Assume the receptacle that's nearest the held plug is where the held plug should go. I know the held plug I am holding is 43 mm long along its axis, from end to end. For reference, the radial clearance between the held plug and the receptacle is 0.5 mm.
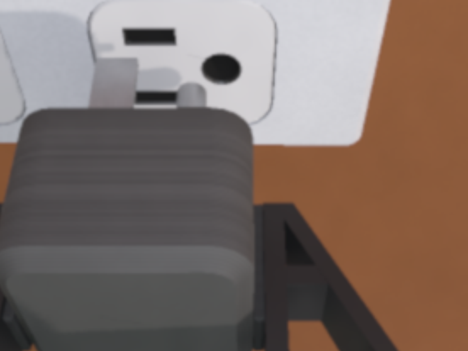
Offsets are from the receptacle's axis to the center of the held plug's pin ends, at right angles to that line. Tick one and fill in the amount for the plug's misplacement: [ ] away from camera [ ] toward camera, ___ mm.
Away from camera, 2 mm
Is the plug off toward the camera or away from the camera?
away from the camera
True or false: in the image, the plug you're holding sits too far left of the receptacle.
True
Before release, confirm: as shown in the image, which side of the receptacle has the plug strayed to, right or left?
Left
